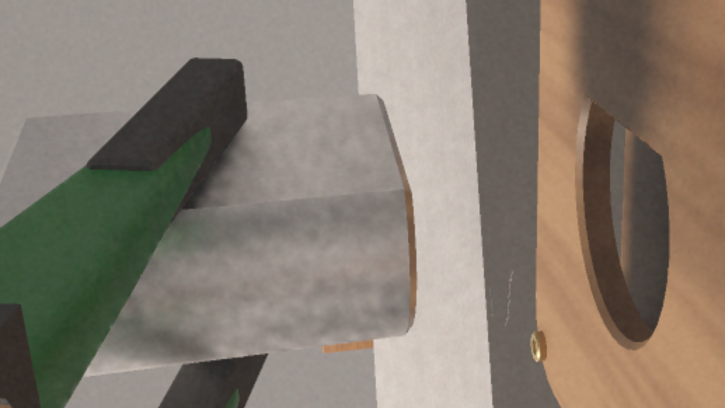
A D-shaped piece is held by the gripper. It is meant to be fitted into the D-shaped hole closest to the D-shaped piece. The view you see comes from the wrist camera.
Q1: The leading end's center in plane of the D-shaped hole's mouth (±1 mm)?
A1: No
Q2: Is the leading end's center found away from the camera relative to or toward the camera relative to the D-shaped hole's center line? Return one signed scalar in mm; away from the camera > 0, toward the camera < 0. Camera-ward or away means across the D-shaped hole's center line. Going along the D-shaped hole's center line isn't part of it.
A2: 9
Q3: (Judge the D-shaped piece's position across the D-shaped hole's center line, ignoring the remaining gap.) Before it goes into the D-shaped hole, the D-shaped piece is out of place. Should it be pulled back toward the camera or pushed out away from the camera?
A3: Pulled back
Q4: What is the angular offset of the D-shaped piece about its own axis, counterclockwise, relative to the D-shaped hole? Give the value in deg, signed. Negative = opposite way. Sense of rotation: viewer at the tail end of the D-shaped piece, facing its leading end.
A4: -10
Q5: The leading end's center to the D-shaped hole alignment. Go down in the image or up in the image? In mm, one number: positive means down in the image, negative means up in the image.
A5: 2
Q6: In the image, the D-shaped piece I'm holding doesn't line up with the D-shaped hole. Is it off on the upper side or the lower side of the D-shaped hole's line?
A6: upper
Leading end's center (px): (398, 203)
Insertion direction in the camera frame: [0.96, -0.05, 0.27]
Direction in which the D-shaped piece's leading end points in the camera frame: [0.96, -0.08, 0.26]
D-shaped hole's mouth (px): (616, 205)
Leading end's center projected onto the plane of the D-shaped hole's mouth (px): (595, 189)
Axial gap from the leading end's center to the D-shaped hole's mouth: 27 mm
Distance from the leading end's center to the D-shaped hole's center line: 9 mm
